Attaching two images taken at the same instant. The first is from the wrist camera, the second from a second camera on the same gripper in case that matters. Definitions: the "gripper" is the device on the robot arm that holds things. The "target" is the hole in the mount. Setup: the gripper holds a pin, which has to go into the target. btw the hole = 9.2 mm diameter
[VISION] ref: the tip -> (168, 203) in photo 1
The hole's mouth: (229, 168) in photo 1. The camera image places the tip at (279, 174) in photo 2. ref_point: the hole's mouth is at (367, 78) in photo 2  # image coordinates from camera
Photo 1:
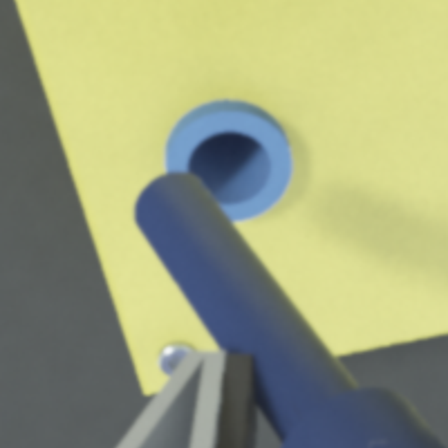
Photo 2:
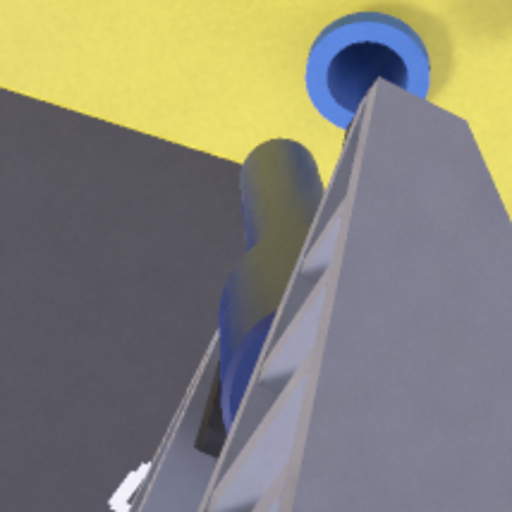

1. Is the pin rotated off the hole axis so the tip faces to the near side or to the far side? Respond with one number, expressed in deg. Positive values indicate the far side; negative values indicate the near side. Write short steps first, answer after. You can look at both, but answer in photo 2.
Tip at (279, 174)
20 mm back along its center line: (290, 230)
If it were straight, that would be at (255, 289)
The difference has a component of 56.4 px to the near side
At about 9.69 px/mm, that's 56.4 / 9.69 = 5.8 mm
Its rear end leans asin(5.8 / 20) = 17° that way, so its tip points to the far side
So: 17

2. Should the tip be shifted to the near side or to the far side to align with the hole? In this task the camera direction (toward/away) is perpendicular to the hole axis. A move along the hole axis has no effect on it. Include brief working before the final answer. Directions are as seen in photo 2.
Photo 2: tip at (279, 174), hole at (367, 78)
Photo 1: tip at (168, 203), hole at (229, 168)
Let g be the gap along the axis, d the offset away from photo 2's camera, and s the offset to the right in photo 2
s ≈ -7.7 mm
In photo 2 it looks 10.6 mm out along the axis: 0.45 g + 0.89 d + 0.05 s = 10.6
In photo 1 it looks -6.4 mm across the axis (right is positive): -0.96 d + 0.28 s = -6.4
Solving: g = 15.7 mm, d = 4.4 mm
So: Near side

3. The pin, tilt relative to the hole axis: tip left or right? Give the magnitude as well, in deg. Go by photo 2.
Left, 7°
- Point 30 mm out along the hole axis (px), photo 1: (251, 331)
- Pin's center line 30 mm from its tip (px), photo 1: (292, 376)
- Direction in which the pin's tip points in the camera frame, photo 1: [-0.44, -0.60, 0.67]
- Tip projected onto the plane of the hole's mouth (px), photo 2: (293, 103)
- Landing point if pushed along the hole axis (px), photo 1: (162, 125)

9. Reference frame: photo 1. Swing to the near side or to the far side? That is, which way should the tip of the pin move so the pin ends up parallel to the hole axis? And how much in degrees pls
Far side, 1°
